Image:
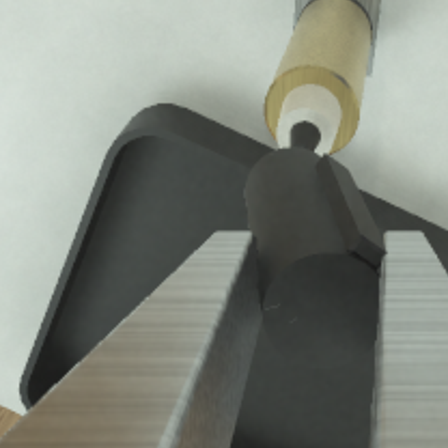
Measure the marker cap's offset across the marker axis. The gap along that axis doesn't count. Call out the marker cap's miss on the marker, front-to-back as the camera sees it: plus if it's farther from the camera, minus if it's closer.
-1.5 mm
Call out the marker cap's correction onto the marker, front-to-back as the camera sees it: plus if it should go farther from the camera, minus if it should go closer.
+1.5 mm
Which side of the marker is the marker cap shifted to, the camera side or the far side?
The camera side, 1.5 mm.
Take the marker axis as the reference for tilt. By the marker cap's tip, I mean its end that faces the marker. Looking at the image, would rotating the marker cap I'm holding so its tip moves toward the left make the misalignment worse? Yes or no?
Yes
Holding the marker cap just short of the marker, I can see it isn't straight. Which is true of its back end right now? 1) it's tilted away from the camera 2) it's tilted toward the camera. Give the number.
2
